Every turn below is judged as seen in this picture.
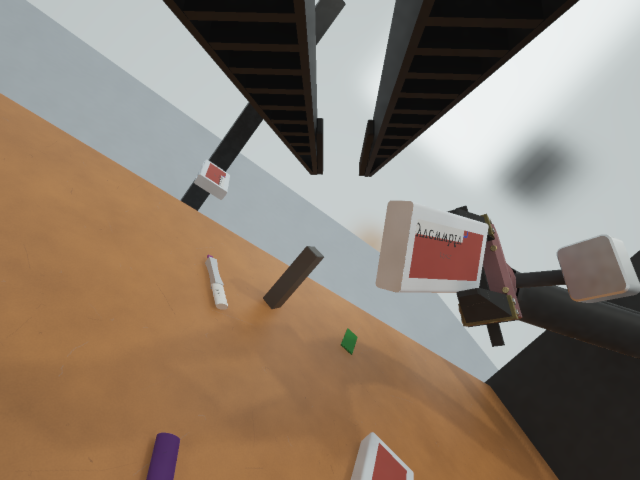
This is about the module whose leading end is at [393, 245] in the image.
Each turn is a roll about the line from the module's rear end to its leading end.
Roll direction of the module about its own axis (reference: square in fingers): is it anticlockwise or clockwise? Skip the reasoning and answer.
Clockwise

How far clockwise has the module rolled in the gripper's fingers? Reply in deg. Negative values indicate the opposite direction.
+25
